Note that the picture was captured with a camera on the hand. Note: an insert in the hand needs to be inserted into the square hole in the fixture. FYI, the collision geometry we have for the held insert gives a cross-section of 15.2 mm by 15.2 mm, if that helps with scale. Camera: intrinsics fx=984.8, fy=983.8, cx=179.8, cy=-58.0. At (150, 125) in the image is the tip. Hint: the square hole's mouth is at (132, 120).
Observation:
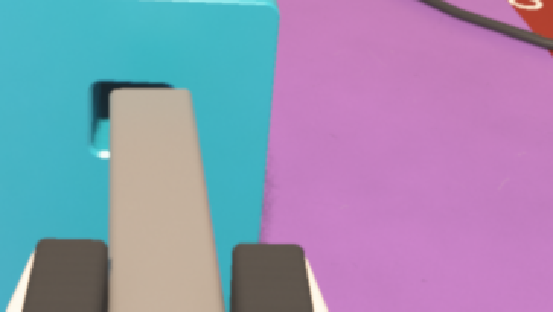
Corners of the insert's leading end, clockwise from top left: (109, 89), (192, 88), (190, 160), (109, 161)
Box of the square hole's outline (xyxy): [90, 82, 174, 156]
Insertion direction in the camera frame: [0.01, -0.36, 0.93]
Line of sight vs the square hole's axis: 32 degrees
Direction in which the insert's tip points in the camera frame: [-0.06, -0.33, 0.94]
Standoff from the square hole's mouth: 0.0120 m
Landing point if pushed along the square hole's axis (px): (152, 93)
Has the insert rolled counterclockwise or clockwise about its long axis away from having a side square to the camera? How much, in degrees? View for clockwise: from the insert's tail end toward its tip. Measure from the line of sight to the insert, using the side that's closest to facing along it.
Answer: Clockwise, 4 degrees
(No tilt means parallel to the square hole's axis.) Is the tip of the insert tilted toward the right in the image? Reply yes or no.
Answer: no
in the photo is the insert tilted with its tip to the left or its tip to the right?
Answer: left
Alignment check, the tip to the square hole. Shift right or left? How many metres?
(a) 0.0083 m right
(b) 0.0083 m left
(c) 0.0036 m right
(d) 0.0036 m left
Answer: d
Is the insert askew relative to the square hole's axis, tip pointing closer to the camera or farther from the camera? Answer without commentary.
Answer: Farther
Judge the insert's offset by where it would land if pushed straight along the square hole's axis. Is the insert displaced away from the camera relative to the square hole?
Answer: No
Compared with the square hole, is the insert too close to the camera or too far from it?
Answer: Too close
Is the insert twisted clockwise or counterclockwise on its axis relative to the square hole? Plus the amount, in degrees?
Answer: Counterclockwise, 1 degree
